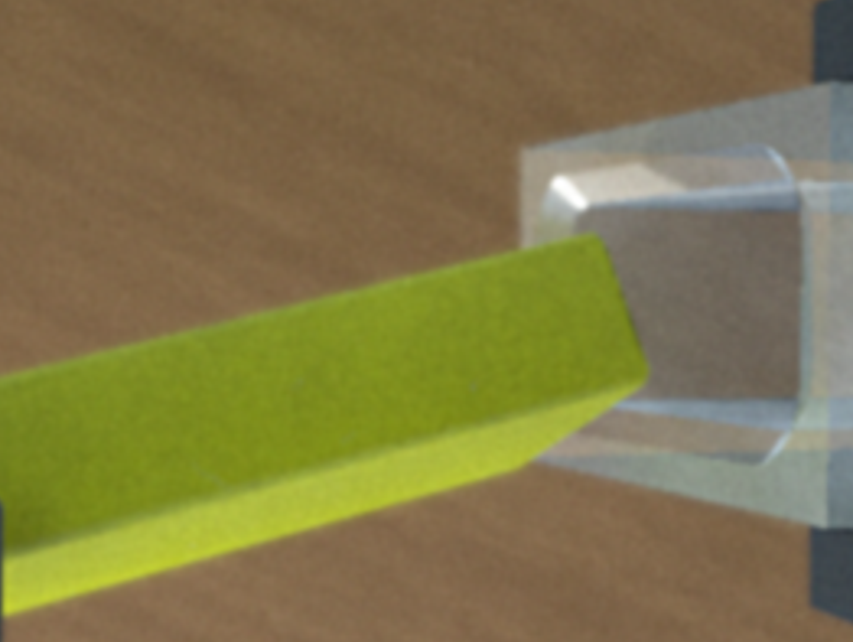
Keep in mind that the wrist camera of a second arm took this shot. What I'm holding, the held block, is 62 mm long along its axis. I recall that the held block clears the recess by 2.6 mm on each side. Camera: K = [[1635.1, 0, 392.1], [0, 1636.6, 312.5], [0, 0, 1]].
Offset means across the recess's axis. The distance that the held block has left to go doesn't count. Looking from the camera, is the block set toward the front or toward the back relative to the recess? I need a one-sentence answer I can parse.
It is set toward the back.
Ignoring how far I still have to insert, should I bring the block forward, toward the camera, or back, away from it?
I should bring it forward.
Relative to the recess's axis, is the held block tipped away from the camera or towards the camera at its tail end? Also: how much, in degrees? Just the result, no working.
Away, 2.3°
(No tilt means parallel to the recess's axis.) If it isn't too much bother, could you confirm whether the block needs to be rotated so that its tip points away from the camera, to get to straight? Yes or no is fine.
Yes
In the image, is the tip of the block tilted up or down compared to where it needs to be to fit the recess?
up
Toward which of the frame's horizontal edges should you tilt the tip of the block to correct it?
Toward the bottom edge
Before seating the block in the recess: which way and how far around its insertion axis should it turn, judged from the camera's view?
clockwise 17.3°
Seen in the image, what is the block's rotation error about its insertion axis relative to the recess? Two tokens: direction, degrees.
anticlockwise 17.3
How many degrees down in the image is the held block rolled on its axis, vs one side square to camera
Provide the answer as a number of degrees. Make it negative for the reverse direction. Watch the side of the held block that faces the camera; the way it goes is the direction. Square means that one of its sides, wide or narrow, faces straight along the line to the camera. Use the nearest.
-9.3
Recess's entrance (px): (646, 304)
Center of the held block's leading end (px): (557, 361)
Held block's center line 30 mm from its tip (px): (105, 482)
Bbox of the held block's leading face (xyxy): [483, 236, 651, 461]
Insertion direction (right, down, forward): [0.95, 0.00, 0.32]
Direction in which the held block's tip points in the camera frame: [0.93, -0.23, 0.28]
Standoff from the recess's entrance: 6.0 mm
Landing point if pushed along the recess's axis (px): (639, 360)
